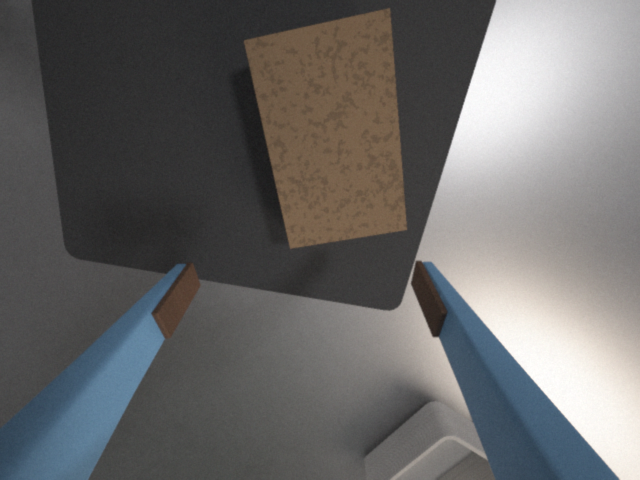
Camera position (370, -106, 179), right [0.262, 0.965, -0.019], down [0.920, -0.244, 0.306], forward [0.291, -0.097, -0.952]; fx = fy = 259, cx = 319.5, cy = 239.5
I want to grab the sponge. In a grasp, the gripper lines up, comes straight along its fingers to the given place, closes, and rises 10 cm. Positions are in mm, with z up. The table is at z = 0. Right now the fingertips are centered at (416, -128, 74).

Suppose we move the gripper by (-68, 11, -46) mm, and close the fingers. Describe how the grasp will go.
A finger hits the sponge on the way in.

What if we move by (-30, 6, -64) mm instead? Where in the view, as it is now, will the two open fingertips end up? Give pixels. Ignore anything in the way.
(233, 188) and (382, 185)

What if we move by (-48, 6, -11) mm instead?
(177, 162) and (400, 158)

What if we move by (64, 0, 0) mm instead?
(246, 382) and (432, 382)
